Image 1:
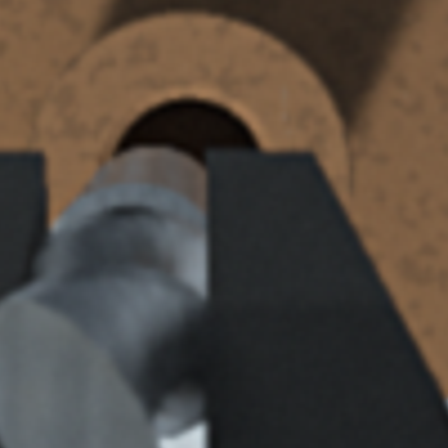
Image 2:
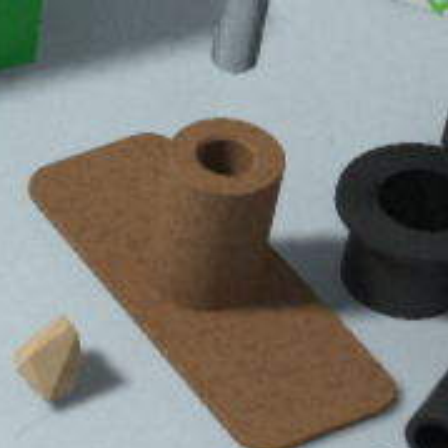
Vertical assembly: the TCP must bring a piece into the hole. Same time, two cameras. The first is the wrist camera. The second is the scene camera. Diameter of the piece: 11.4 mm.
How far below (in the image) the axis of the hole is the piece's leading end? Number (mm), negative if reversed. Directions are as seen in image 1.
1.6
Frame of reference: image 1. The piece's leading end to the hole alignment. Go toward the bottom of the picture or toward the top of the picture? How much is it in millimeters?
1.6 mm up
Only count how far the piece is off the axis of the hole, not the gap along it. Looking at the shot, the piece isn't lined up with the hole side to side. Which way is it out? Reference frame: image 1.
Left
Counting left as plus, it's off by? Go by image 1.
2.4 mm
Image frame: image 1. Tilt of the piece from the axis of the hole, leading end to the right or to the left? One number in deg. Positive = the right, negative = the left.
0
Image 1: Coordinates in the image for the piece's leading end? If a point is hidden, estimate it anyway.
[152, 223]
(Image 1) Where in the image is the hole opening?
[188, 177]
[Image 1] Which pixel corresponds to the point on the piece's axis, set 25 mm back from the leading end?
[141, 256]
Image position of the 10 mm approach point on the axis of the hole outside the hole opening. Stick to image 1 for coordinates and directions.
[186, 185]
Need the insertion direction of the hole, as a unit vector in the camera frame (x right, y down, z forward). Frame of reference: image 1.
[0.00, 0.13, 0.99]
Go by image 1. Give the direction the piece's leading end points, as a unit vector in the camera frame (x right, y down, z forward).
[0.00, 0.12, 0.99]
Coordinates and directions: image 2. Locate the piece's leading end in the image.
[233, 61]
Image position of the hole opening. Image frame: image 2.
[226, 154]
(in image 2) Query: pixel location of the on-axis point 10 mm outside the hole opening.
[233, 124]
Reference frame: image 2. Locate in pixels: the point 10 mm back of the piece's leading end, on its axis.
[239, 28]
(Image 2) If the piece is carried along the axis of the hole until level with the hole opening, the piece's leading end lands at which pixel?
[216, 151]
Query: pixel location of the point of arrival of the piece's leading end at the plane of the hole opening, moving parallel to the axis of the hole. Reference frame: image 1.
[161, 195]
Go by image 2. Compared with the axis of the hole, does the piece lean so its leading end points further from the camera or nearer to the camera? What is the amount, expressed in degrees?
0°
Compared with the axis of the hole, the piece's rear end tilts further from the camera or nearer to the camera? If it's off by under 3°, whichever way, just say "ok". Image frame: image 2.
ok
